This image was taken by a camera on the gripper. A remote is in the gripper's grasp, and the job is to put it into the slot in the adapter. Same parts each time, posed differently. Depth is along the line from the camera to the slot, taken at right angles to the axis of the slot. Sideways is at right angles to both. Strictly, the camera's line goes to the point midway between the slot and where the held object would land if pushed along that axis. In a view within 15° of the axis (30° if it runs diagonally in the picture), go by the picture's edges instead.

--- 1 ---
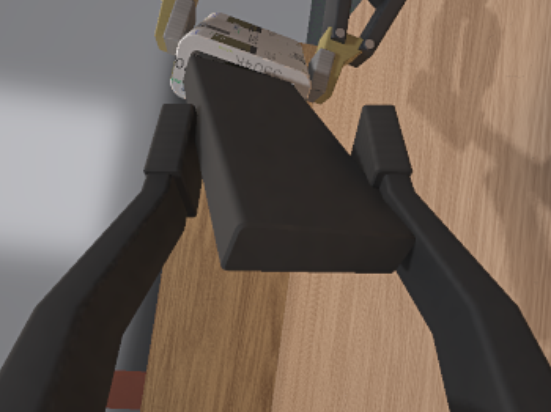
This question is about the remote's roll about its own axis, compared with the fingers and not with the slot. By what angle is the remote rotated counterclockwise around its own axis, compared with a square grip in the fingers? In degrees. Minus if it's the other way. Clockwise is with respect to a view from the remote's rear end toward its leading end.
-21.3
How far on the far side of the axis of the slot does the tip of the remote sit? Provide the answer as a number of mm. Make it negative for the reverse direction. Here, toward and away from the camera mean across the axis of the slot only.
-2.6
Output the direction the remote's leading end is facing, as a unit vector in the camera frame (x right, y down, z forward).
[-0.29, -0.54, 0.79]
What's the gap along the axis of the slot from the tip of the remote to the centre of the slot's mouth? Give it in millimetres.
8.4 mm

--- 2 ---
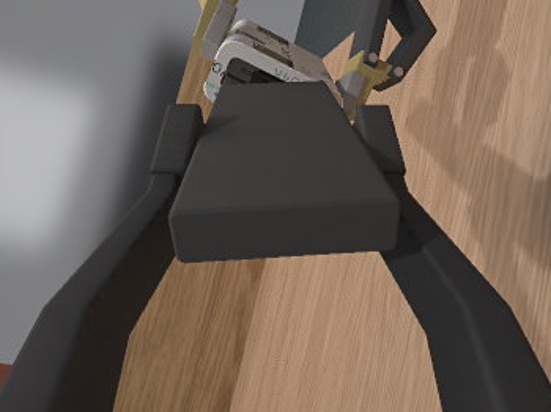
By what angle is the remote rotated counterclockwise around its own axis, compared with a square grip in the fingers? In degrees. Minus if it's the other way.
2.4
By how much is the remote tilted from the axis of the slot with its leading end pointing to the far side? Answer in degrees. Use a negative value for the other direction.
1.8
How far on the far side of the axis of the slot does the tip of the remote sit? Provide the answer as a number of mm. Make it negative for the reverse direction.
-0.3
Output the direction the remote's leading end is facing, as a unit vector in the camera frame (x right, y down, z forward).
[-0.05, -0.43, 0.90]
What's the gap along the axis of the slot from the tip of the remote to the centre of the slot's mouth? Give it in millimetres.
4.0 mm

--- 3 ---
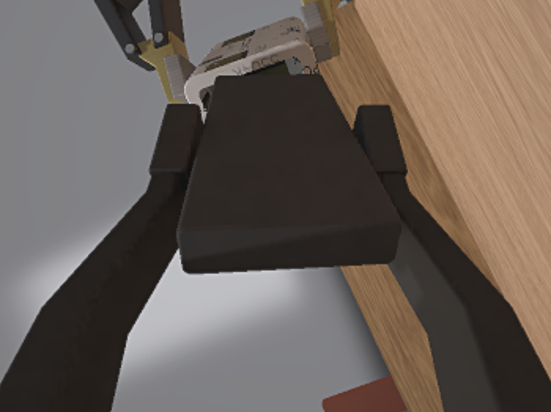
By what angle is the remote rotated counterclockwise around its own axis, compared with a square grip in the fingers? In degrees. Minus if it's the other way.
-0.1
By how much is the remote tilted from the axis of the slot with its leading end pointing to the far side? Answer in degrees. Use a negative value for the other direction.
-0.9
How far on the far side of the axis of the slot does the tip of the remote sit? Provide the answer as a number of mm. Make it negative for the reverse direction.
-3.2
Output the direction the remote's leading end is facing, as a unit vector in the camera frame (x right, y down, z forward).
[-0.08, -0.50, 0.86]
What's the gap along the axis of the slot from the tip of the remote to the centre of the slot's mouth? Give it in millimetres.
5.9 mm

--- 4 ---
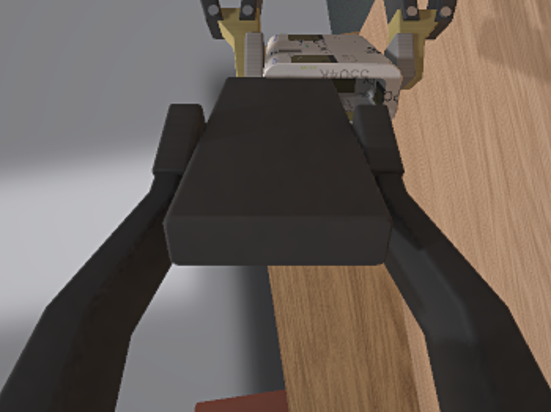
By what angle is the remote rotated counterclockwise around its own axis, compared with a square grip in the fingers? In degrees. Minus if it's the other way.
0.0
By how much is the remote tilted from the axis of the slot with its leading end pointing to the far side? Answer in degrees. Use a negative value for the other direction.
-0.5
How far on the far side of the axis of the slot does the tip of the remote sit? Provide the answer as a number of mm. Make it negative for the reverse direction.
-6.7
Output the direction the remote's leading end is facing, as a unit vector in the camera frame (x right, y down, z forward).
[-0.01, -0.48, 0.88]
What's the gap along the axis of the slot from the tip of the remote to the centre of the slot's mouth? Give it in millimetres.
2.0 mm

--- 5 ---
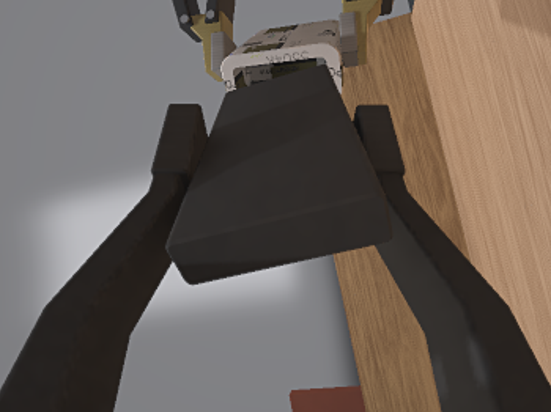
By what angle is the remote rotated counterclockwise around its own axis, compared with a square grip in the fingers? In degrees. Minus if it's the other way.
16.7
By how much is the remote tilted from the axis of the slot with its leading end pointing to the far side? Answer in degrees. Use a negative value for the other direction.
5.6
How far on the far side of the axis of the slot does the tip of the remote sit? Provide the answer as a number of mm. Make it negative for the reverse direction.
-3.9
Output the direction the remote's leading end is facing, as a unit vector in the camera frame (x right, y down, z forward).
[-0.01, -0.48, 0.88]
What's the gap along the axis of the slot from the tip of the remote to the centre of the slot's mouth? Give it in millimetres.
26.6 mm

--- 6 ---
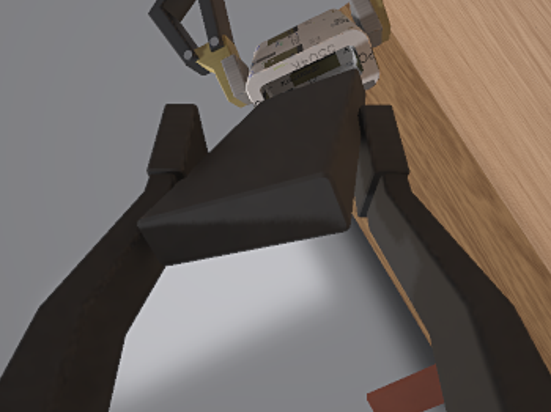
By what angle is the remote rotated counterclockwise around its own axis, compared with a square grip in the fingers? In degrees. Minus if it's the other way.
22.9
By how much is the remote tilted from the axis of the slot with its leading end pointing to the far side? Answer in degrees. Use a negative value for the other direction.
7.2
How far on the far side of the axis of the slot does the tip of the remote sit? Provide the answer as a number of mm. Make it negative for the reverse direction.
3.0
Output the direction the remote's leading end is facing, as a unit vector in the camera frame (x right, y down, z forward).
[0.23, -0.41, 0.88]
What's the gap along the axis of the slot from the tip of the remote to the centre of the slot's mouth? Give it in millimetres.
15.2 mm
